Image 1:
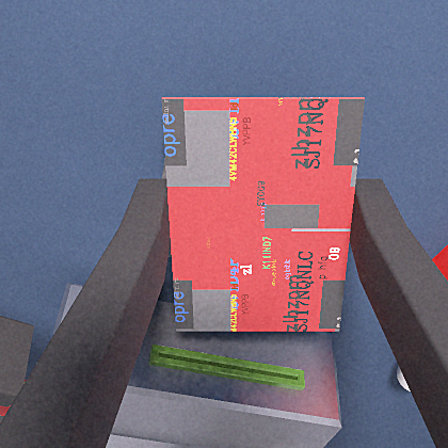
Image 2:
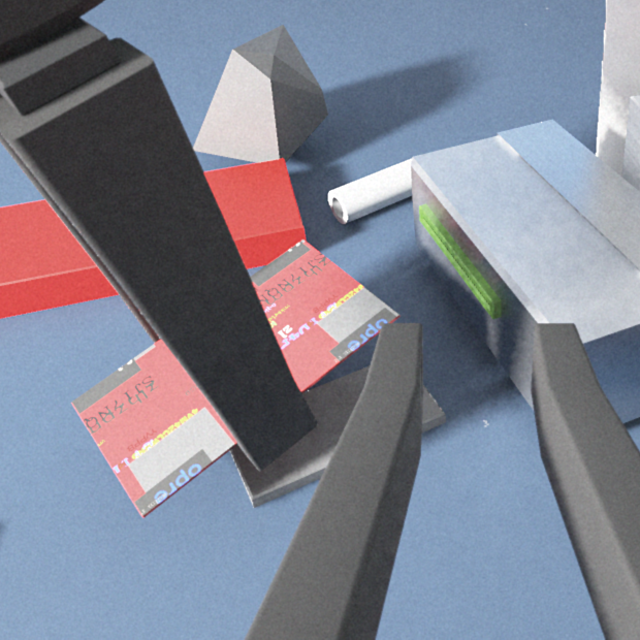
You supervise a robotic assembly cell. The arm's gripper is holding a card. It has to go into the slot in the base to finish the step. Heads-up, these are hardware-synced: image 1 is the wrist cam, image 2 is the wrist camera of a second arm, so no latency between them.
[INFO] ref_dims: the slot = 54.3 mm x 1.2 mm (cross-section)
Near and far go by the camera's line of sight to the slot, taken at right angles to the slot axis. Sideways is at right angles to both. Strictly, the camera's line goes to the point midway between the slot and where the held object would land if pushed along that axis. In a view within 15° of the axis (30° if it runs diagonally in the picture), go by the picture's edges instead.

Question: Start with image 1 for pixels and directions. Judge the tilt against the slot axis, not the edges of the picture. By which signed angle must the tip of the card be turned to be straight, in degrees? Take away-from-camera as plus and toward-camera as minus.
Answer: +5°
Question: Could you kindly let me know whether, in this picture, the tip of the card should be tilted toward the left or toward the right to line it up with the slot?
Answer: The tip should be tilted toward the left.
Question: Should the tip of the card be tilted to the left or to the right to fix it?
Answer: The tip should be tilted to the left.
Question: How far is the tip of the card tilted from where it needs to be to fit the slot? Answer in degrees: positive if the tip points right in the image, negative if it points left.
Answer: +20°
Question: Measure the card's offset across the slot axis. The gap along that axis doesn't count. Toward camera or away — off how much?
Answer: 4.9 mm toward the camera.
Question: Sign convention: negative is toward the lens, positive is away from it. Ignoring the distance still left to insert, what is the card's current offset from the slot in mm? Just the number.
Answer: -4.9
